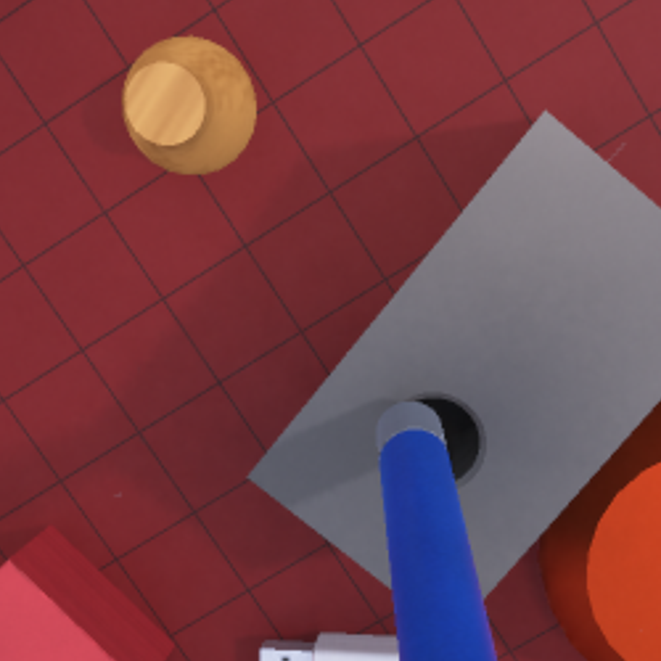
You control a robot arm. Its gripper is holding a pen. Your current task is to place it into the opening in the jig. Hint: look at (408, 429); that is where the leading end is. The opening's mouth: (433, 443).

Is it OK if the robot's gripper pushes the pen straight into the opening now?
No. Tilt the pen's tail end 12 deg left and 6 deg towards the camera, pivoting on its leading end. Shift the pen 5 mm right and 2 mm away from the camera. Then push it straight in.
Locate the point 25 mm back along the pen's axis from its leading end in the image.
(420, 497)
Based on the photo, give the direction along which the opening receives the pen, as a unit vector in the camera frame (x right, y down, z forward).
[0.03, -0.21, 0.98]
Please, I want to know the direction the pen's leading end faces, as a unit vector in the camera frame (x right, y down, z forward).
[-0.13, -0.36, 0.92]
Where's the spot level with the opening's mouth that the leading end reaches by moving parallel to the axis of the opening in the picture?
(410, 424)
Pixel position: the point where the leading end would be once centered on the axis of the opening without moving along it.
(432, 449)
